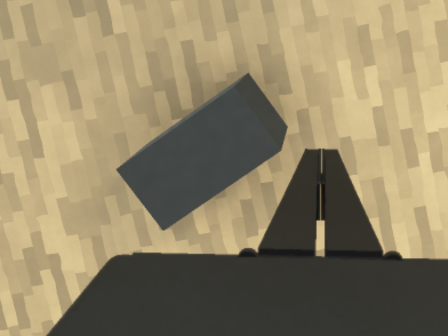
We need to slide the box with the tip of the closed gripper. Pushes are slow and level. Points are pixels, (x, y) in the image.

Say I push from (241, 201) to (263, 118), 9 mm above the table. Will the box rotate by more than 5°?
Yes
